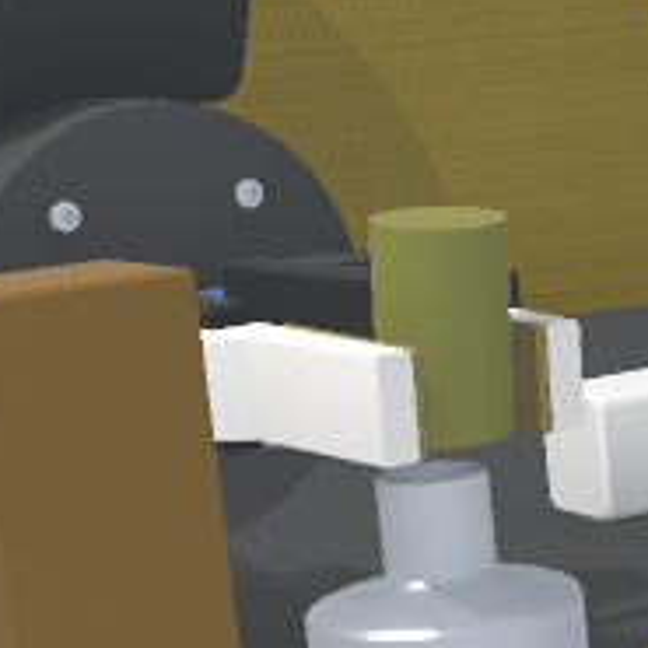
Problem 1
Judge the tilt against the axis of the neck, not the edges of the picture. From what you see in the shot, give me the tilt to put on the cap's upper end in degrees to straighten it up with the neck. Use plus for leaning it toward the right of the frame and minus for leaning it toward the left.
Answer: -3°
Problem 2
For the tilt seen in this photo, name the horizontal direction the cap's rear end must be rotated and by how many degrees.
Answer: Left, 3°
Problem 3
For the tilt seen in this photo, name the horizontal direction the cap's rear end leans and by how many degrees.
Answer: Right, 3°
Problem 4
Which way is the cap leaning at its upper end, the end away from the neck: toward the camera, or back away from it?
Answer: Toward the camera
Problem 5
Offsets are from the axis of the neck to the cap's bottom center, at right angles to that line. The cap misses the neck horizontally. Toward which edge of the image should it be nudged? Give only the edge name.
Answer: left
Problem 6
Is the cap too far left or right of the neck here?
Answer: right
